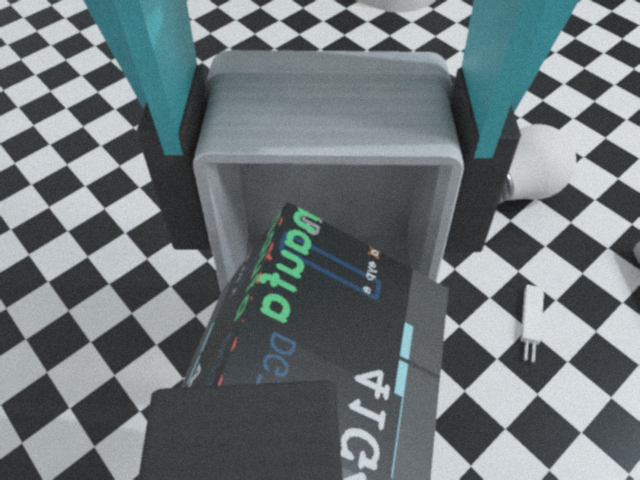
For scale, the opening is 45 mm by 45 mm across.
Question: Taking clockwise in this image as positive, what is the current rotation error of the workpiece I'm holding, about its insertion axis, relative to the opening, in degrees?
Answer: +28.0°

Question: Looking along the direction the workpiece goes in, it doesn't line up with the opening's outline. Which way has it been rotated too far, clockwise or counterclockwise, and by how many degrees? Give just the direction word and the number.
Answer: clockwise 28.0

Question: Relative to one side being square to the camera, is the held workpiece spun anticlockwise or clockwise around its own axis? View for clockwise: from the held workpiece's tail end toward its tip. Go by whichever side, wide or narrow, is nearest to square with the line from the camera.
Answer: Clockwise

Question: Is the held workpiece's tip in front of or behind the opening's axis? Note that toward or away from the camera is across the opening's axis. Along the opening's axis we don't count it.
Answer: Behind

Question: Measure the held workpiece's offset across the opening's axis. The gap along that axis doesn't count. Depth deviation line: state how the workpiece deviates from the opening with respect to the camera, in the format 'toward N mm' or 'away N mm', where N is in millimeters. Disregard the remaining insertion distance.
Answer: away 6 mm

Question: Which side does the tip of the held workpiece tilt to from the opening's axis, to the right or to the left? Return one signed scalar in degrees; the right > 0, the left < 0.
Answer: +11.8

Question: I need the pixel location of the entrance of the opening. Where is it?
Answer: [327, 245]

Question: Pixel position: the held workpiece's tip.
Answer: [327, 289]

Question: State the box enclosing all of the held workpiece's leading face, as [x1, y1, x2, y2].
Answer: [221, 200, 448, 356]

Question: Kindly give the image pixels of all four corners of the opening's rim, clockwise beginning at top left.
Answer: [215, 170], [441, 172], [414, 303], [239, 302]

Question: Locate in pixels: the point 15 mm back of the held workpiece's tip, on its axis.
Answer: [311, 345]

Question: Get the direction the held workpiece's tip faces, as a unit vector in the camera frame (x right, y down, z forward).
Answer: [0.21, -0.72, 0.67]

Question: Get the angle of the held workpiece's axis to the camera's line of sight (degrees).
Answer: 53.6

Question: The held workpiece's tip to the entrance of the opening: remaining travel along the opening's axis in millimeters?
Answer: 8 mm

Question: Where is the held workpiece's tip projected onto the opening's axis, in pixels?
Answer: [327, 273]

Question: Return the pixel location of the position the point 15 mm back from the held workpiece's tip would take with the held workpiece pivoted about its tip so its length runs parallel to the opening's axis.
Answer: [326, 347]

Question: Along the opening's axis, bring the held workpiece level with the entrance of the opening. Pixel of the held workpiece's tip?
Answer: [327, 261]
